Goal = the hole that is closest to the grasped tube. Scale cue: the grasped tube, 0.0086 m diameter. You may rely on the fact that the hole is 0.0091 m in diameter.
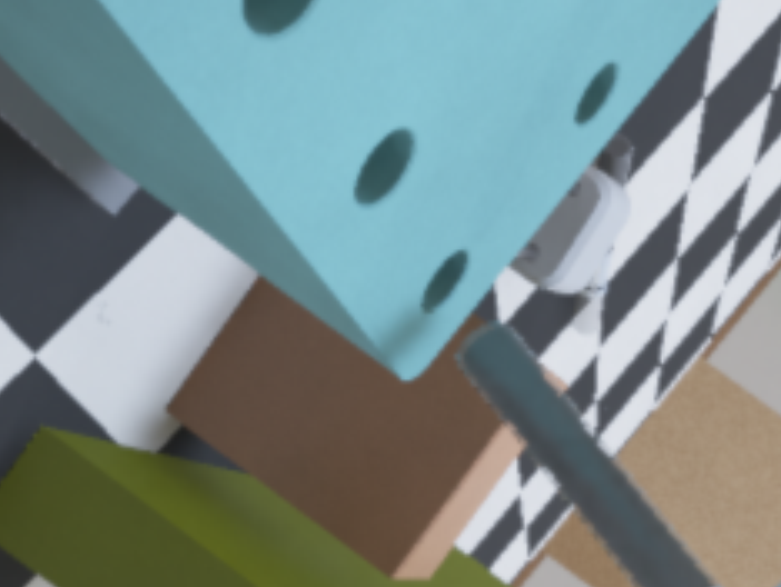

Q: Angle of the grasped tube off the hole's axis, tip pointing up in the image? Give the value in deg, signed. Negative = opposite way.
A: 14
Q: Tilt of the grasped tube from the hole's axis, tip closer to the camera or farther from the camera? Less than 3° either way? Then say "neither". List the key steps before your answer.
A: If it were straight, the grasped tube would be seen about 72° from end-on
It's seen about 67° from end-on
Its rear end leans 72 - 67 = 5° closer to the camera, so its tip points farther from the camera
Answer: Farther
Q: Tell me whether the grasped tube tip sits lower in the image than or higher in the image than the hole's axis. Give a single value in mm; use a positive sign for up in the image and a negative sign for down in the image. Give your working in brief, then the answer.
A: Tip at (480, 341), hole at (446, 281)
Gap along the axis ≈ 7.6 mm
Pushed straight in, it lands at (434, 307)
Its miss has a component of 27.7 px down in the image
Scale that way ≈ 7.78 px/mm
Offset = 27.7 / 7.78 = 3.6 mm
Answer: -3.6
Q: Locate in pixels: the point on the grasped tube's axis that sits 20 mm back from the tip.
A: (575, 459)
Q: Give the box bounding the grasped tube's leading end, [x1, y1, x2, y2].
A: [456, 320, 505, 361]
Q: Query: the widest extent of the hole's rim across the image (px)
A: 71
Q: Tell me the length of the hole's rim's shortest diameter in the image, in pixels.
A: 27
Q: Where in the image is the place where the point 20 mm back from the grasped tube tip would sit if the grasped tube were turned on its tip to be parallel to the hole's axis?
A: (604, 432)
